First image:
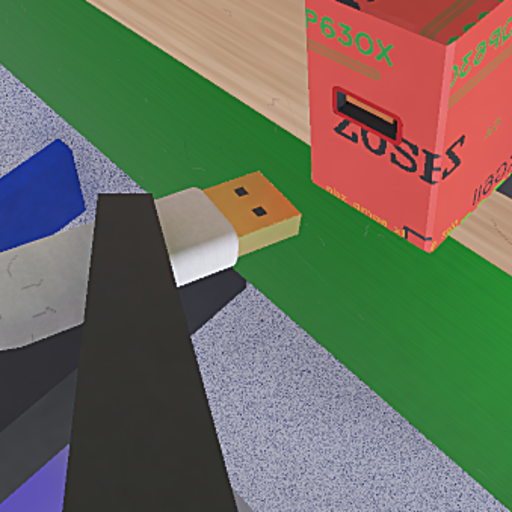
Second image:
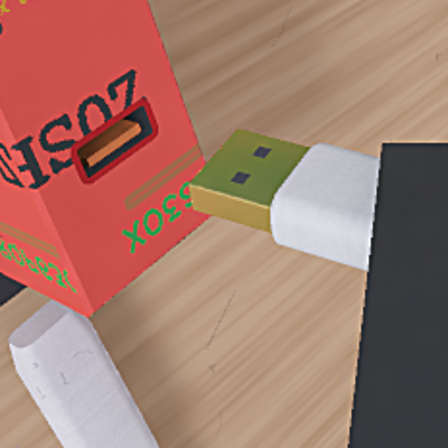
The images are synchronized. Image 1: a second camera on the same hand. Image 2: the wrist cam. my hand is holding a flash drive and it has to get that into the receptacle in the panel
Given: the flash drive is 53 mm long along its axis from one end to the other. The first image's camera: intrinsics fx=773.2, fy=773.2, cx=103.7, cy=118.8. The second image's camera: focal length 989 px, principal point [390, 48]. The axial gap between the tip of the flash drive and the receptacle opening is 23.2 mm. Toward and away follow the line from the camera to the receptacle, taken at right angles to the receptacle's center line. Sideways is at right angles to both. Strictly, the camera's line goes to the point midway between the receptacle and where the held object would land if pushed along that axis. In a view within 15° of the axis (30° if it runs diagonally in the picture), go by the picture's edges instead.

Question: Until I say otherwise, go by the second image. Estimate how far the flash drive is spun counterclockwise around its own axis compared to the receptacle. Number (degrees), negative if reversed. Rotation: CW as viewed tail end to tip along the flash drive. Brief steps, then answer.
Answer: Across its tip, its midline runs from [189, 197] to [239, 140]
Matched to the receptacle, that would run from [189, 197] to [239, 140]
So it's rolled about 0°
Final answer: 0
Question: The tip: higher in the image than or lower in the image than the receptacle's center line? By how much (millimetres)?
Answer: 0.6 mm higher
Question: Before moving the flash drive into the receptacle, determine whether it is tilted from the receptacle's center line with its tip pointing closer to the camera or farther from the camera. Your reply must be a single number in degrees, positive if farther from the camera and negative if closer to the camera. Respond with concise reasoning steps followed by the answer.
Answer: If it were straight, the flash drive would be seen about 44° from end-on
It's seen about 61° from end-on
Its tail end leans 61 - 44 = 17° farther from the camera, so its tip points closer to the camera
Final answer: -17
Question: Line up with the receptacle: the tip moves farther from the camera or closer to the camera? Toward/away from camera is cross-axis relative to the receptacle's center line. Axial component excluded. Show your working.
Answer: The second image: tip at [215, 167], receptacle at [116, 140]
The first image: tip at [278, 201], receptacle at [366, 115]
Let g be the gap along the axis, d the offset away from the second image's camera, and s the offset downward in the second image
s ≈ -0.6 mm
In the second image it looks 12.8 mm out along the axis: 0.62 g + 0.79 d = 12.8
In the first image it looks 19.5 mm out along the axis: 0.81 g - 0.15 d - 0.56 s = 19.5
Solving: g = 23.3 mm, d = -2.1 mm
Final answer: farther
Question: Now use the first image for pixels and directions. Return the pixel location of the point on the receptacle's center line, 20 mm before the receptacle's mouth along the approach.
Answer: [287, 180]
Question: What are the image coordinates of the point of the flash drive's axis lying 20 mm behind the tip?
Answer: [171, 240]
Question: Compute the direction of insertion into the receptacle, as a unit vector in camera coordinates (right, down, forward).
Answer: [0.76, -0.54, 0.35]
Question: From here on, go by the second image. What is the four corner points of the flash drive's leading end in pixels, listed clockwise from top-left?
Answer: [237, 126], [241, 153], [191, 210], [186, 183]
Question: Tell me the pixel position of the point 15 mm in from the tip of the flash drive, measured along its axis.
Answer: [318, 196]
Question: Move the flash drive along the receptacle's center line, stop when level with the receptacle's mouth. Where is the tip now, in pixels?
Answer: [107, 133]
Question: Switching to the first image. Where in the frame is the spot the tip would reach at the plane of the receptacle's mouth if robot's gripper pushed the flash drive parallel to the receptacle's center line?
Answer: [369, 124]
